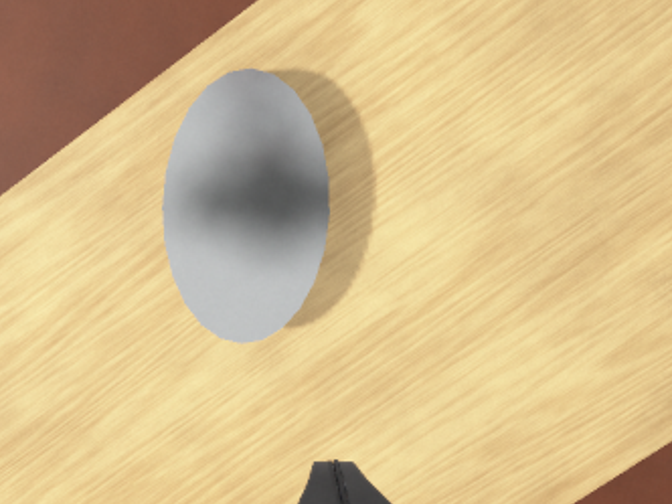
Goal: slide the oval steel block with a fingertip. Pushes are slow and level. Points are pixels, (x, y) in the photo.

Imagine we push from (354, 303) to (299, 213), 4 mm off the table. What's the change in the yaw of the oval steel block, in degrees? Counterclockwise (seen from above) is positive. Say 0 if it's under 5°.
12
